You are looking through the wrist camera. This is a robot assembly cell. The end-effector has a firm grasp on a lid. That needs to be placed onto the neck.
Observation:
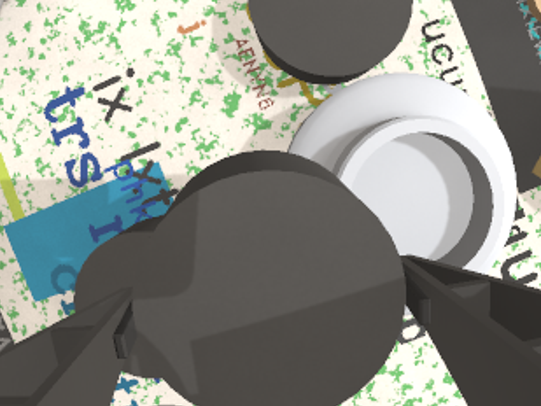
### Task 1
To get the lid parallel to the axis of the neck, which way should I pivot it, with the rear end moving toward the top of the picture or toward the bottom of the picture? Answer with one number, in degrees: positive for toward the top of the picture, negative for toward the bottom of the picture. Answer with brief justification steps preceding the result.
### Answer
Leading end at (264, 256)
30 mm back along its center line: (270, 308)
If it were straight, that would be at (257, 295)
The difference has a component of 12.3 px toward the bottom of the picture
At about 5.55 px/mm, that's 12.3 / 5.55 = 2.2 mm
Its rear end leans asin(2.2 / 30) = 4° that way, so its leading end points toward the top of the picture
Answer: +4
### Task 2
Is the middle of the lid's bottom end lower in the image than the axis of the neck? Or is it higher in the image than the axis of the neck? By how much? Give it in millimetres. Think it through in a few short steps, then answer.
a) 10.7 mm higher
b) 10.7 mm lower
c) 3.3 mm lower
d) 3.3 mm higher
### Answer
Leading end at (264, 256), neck at (423, 209)
Gap along the axis ≈ 4.1 mm
Pushed straight on, it lands at (265, 252)
Its miss has a component of 46.2 px toward the bottom of the picture
Scale that way ≈ 4.33 px/mm
Offset = 46.2 / 4.33 = 10.7 mm
Answer: b
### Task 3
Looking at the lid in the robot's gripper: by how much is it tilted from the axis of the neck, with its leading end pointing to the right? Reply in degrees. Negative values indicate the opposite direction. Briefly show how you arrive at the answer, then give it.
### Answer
Leading end at (264, 256)
30 mm back along its center line: (270, 308)
If it were straight, that would be at (257, 295)
The difference has a component of 13.6 px to the right
At about 5.85 px/mm, that's 13.6 / 5.85 = 2.3 mm
Its rear end leans asin(2.3 / 30) = 4° that way, so its leading end points to the left
Answer: -4
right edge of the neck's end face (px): (504, 210)
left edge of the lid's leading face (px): (158, 256)
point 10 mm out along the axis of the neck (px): (433, 215)
